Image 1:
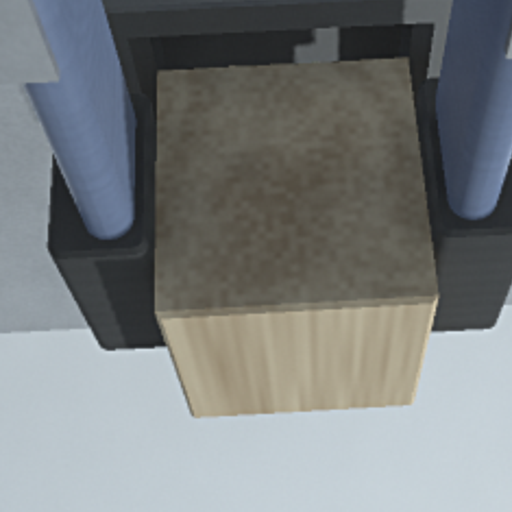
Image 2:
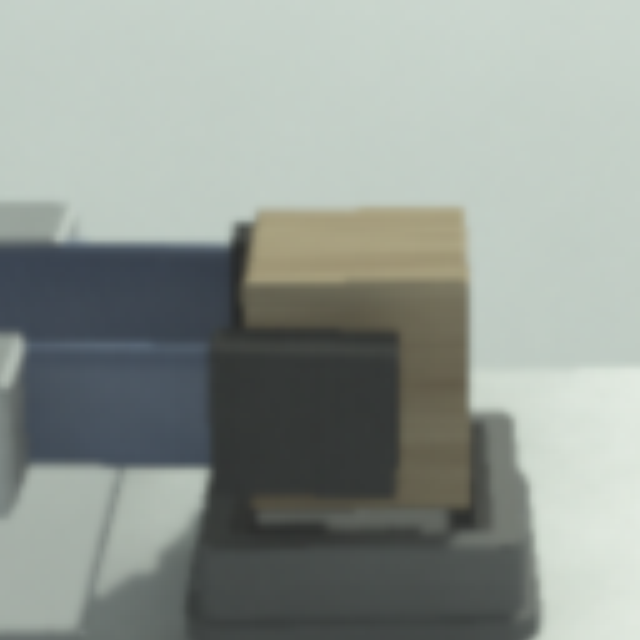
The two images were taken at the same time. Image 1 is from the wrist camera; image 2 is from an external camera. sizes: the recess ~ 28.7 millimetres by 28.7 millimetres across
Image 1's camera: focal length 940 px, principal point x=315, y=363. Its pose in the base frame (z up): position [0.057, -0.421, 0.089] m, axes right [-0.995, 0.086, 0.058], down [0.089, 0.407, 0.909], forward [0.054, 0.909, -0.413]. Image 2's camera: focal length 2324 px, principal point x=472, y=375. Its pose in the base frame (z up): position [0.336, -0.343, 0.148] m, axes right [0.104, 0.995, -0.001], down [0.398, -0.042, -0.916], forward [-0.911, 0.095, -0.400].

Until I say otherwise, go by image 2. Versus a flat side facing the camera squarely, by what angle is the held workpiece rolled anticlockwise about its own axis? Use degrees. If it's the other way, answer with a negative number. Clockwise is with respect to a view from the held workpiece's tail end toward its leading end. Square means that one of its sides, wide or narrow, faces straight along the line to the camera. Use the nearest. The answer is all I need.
-2
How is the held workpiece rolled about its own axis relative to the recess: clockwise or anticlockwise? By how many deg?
0°
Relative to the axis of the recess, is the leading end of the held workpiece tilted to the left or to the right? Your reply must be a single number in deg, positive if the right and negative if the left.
0
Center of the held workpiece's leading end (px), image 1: x=287, y=139
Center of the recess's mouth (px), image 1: x=287, y=129
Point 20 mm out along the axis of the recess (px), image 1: x=295, y=271
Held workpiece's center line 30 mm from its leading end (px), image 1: x=300, y=364
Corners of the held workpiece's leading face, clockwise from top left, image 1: x=163, y=70, x=401, y=57, x=387, y=195, x=193, y=206
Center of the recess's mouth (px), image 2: x=363, y=475
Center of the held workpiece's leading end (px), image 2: x=363, y=464
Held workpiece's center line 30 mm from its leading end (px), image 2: x=358, y=245
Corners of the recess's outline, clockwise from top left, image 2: x=259, y=429, x=471, y=427, x=477, y=524, x=246, y=527
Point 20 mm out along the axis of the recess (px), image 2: x=360, y=331
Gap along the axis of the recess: 1.5 mm
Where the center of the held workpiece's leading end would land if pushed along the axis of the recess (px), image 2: x=364, y=475
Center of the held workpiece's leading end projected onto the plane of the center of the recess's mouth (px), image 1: x=286, y=129
